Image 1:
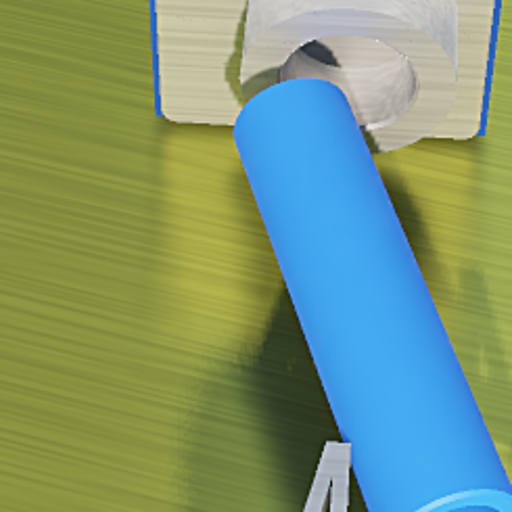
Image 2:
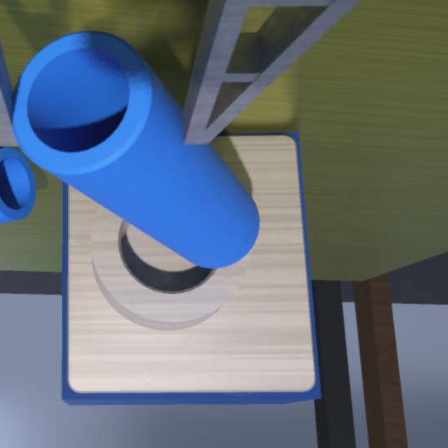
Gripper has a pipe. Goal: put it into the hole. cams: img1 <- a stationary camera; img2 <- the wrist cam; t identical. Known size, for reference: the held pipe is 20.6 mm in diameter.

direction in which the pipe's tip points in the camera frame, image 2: [0.36, 0.24, 0.90]
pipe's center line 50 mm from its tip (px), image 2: [149, 164]
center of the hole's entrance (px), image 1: [348, 84]
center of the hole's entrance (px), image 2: [170, 241]
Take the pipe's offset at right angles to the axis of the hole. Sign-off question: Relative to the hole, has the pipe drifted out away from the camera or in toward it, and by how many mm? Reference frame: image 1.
Out away from the camera, 2.7 mm
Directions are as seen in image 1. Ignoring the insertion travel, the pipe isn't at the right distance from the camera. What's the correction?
Bring it closer to the camera.
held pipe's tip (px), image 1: [291, 121]
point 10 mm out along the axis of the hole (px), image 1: [345, 128]
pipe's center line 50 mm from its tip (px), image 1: [382, 351]
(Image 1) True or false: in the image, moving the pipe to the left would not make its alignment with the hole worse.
False
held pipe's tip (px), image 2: [214, 223]
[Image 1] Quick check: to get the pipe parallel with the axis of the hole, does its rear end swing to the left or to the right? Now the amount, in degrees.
left, 20°
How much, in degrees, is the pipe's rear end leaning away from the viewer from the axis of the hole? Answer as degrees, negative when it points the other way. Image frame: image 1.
-2
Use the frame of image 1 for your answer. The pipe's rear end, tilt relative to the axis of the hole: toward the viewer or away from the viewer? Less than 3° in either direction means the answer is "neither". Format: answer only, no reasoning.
neither
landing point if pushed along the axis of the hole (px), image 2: [210, 230]
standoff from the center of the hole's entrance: 7.0 mm
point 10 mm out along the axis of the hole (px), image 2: [174, 231]
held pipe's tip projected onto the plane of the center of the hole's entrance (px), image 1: [294, 90]
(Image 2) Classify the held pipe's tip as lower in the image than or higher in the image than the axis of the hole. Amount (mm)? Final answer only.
higher, 2.5 mm
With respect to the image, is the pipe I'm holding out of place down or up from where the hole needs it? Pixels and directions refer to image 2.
up
